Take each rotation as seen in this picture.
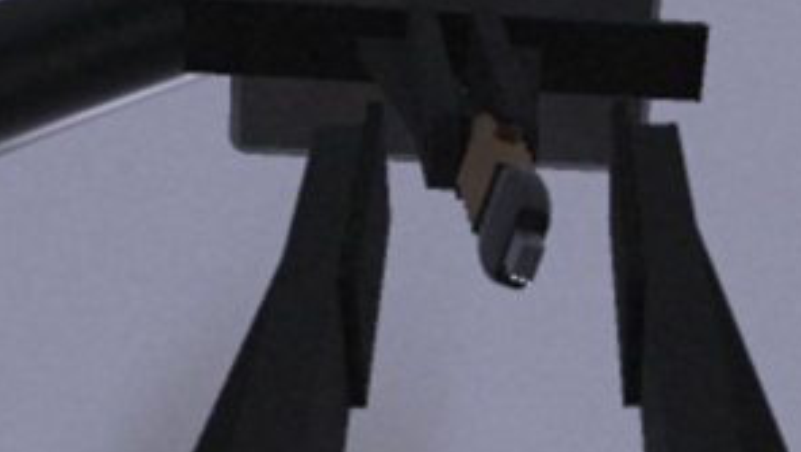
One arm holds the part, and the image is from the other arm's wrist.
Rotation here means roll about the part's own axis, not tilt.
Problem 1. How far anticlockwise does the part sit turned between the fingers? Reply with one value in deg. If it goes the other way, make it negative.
-16

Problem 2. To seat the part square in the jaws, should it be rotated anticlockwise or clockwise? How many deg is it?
Anticlockwise, 16°
